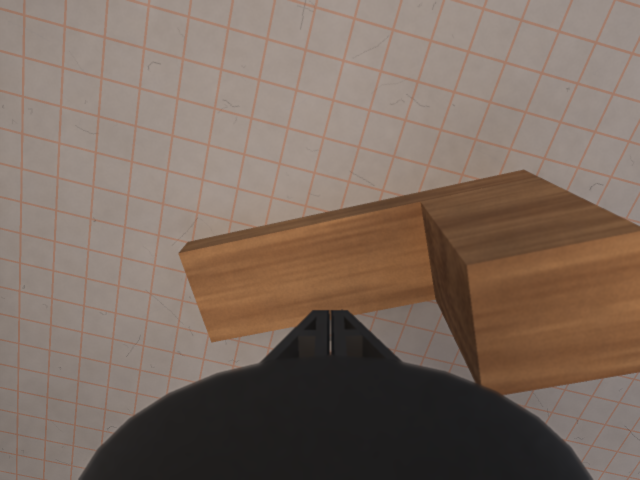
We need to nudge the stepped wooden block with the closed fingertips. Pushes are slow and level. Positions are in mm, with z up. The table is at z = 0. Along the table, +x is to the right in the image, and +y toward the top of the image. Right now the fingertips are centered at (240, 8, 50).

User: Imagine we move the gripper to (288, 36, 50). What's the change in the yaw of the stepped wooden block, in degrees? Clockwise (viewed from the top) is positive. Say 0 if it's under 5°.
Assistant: 12

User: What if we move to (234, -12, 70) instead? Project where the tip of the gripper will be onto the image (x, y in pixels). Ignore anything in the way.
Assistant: (306, 419)

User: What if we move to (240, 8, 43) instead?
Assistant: (330, 312)
